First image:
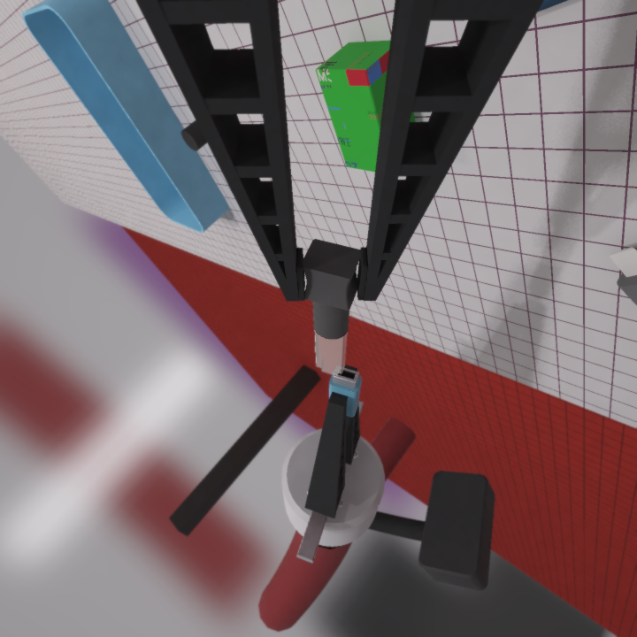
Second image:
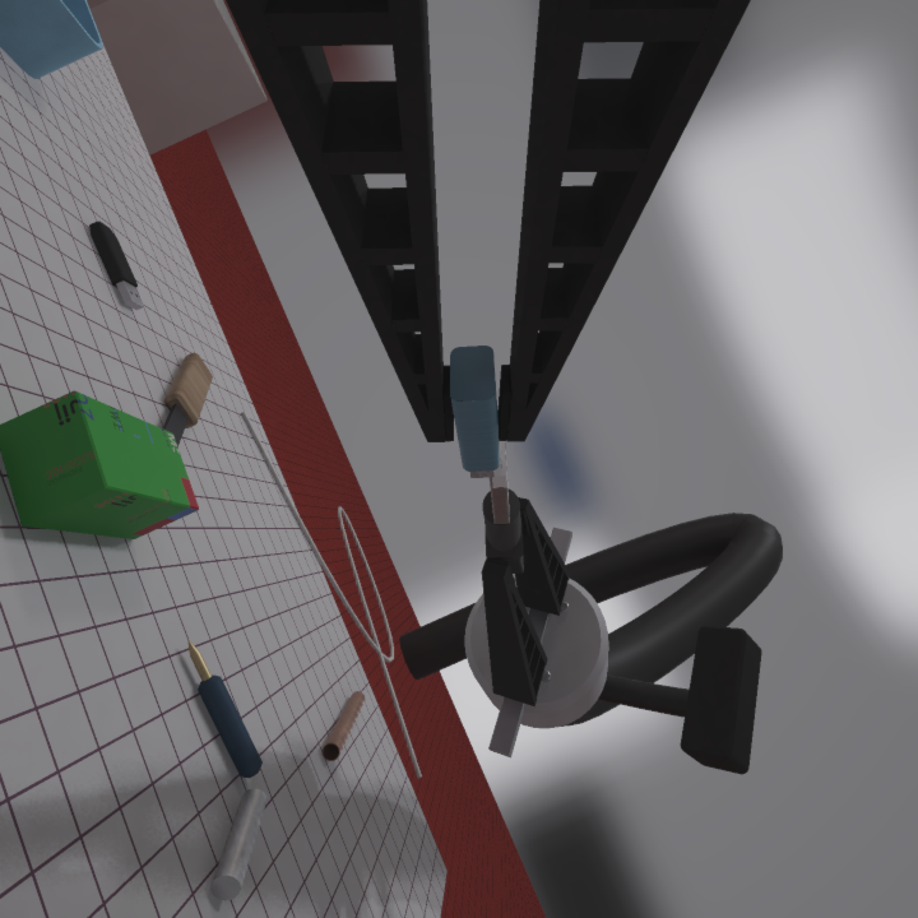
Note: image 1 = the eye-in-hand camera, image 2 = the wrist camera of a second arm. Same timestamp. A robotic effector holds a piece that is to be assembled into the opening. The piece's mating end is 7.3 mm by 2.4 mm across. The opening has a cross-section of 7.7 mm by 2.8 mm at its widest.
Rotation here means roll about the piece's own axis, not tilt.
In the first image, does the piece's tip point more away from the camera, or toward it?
Away

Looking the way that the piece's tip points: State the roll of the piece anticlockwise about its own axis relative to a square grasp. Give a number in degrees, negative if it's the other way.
-19

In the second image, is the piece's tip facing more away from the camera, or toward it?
Toward

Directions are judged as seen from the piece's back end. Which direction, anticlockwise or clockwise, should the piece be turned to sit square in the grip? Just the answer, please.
Anticlockwise

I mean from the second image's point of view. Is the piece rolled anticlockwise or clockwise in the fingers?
Anticlockwise
